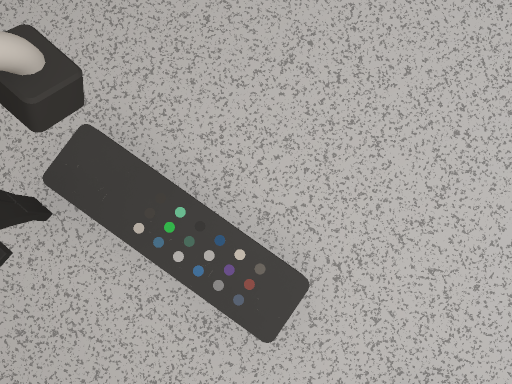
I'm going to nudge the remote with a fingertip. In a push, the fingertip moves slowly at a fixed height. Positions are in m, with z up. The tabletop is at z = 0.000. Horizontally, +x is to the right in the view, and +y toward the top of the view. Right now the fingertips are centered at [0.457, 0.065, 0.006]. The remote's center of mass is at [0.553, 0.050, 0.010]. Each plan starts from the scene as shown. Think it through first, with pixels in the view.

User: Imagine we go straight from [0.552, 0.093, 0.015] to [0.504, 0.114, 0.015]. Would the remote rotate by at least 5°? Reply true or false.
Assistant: Center of mass: [177, 230]
Path: [175, 165] to [106, 135]
Looking along the push, its line passes 0.040 m right of the center of mass.
The fingertip meets that side 79° from head-on, so it slides along it, and the force ends up near the center of mass.
Answer: false

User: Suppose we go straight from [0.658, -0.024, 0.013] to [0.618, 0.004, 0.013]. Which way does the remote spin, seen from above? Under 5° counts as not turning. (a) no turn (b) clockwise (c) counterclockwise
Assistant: Center of mass: [177, 230]
Path: [335, 344] to [273, 299]
The line of the push goes through the center of mass.
That leaves almost no lever to turn it.
Answer: a
